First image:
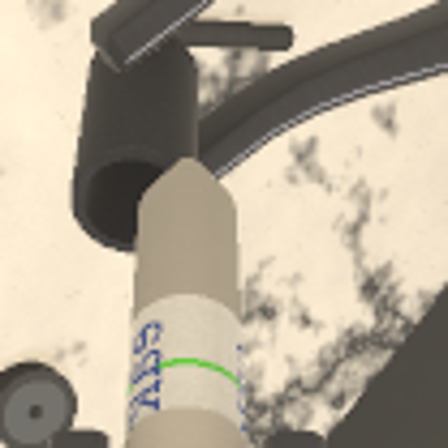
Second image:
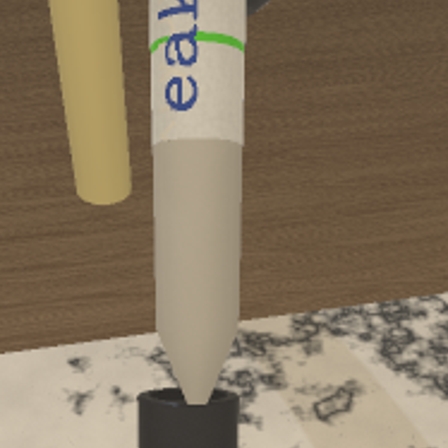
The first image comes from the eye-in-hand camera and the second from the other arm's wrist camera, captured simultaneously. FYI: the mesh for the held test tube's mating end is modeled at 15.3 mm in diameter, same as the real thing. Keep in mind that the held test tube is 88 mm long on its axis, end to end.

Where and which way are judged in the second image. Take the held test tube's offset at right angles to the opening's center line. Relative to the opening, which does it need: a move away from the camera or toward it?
away

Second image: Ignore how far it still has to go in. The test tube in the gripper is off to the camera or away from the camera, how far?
To the camera, 11 mm.

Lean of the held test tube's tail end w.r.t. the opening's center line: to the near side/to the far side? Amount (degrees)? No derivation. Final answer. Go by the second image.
0 degrees

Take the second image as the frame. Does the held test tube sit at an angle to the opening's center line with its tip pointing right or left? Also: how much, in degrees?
0 degrees
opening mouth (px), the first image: (133, 203)
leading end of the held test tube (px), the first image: (187, 167)
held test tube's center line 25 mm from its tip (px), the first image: (187, 258)
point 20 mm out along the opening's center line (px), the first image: (127, 275)
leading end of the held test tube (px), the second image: (197, 403)
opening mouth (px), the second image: (188, 394)
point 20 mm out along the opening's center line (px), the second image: (188, 293)
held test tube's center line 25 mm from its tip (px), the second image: (197, 263)
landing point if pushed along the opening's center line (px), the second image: (197, 404)
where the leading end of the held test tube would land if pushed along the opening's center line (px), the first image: (187, 166)
